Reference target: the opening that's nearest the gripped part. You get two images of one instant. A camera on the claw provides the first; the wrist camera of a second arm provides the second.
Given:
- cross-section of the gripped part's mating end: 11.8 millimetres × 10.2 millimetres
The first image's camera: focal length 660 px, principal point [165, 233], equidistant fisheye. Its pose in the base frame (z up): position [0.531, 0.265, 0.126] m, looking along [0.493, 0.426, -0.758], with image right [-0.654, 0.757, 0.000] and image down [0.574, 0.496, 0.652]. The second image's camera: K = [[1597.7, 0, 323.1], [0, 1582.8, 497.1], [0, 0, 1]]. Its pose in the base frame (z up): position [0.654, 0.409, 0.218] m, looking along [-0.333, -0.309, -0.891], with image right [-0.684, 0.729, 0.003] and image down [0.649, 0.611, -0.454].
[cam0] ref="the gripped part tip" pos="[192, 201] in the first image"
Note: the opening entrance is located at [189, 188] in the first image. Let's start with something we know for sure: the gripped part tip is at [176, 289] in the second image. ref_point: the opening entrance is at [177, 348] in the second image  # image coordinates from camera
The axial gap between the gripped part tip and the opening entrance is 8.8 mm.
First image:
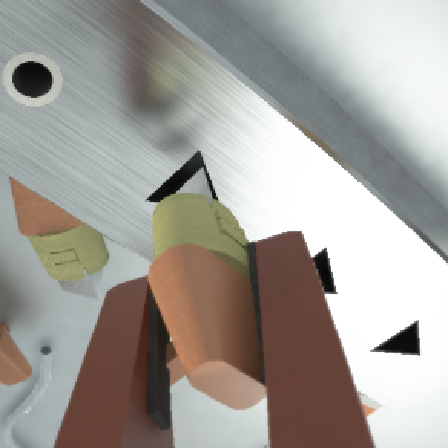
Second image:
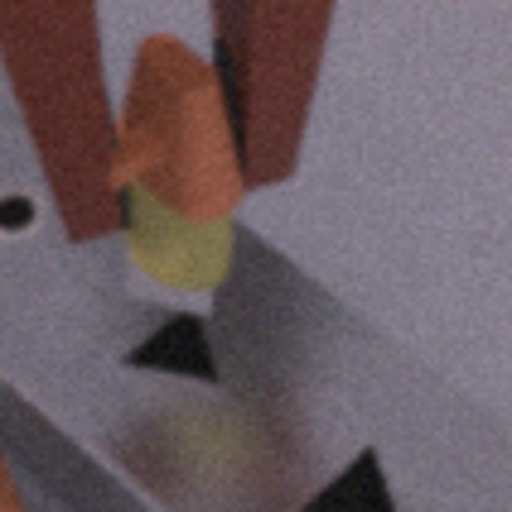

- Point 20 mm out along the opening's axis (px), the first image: [192, 265]
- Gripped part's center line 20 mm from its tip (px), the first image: [207, 278]
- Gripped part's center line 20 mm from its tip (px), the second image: [176, 185]
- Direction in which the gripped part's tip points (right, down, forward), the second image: [-0.08, 0.53, 0.84]
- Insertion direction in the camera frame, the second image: [0.00, 0.45, 0.89]
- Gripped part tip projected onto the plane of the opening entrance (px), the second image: [181, 325]
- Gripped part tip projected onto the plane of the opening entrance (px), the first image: [190, 170]

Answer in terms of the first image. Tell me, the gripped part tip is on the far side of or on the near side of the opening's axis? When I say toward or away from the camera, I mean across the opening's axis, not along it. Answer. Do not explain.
Near side

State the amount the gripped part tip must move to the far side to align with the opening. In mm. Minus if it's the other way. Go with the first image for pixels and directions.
+3.8

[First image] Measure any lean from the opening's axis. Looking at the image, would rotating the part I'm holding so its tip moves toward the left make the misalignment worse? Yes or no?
Yes

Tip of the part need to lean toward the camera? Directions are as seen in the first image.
Yes
